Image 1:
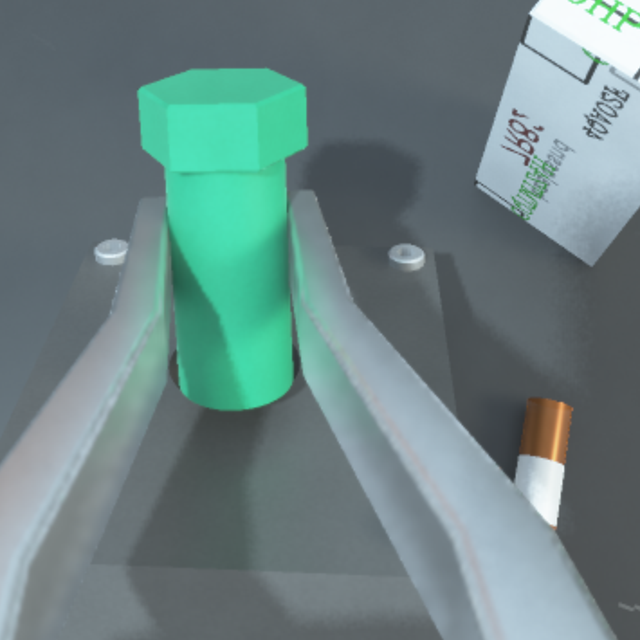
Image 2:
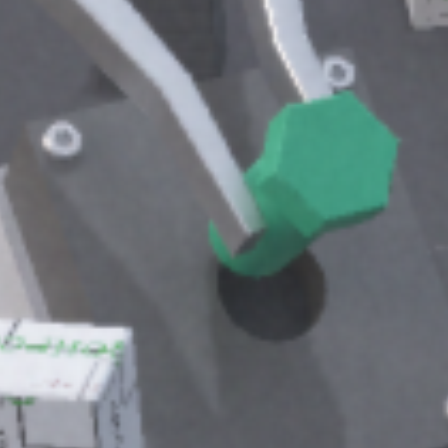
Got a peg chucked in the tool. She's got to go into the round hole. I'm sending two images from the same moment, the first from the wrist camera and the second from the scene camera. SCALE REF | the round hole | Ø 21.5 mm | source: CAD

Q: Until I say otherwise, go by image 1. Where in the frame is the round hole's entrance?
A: (234, 362)

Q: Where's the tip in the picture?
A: (236, 378)

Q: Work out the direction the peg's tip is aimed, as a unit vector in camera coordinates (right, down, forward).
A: [0.04, 0.96, 0.26]

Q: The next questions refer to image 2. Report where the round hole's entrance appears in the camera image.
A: (272, 287)

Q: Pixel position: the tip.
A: (253, 231)

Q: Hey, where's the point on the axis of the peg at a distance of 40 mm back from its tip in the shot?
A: (324, 167)

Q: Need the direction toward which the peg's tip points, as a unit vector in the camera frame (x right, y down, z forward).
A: [-0.32, 0.16, 0.93]

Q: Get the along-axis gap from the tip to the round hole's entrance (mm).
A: 4.4 mm

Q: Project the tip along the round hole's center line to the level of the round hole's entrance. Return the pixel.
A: (247, 239)

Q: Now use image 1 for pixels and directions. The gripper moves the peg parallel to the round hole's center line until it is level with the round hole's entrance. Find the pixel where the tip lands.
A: (237, 402)

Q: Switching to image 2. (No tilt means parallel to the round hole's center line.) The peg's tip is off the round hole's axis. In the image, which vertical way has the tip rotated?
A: Up

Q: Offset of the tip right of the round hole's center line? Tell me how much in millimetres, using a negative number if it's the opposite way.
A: -5.0

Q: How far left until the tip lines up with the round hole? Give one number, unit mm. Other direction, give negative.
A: -5.0

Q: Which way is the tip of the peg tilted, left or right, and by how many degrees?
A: Left, 4 degrees

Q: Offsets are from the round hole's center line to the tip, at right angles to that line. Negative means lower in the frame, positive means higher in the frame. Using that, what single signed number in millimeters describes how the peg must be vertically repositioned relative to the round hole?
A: -8.9 mm

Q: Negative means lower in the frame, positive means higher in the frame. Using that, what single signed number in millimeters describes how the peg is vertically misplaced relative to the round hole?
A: +8.9 mm

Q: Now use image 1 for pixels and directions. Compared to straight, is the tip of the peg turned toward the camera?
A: Yes

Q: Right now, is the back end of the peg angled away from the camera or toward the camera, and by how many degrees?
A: Away from the camera, 7 degrees
